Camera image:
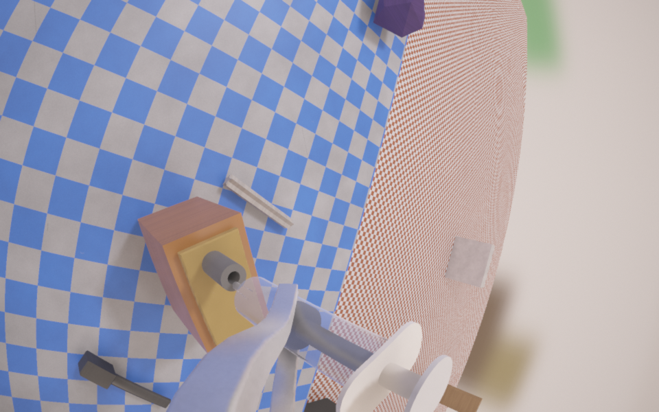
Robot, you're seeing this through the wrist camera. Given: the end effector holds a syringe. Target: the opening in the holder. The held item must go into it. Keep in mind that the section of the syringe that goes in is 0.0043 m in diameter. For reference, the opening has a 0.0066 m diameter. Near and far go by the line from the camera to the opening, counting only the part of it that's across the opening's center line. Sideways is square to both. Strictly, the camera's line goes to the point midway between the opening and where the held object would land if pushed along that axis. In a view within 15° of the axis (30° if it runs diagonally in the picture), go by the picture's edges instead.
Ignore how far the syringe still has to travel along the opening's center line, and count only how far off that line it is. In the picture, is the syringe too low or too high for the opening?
It's too low in the picture.
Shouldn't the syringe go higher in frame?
Yes
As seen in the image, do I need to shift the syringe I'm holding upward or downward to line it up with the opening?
upward
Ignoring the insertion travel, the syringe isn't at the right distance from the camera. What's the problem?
It's too far from the camera.
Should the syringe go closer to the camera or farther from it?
Closer
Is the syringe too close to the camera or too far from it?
Too far
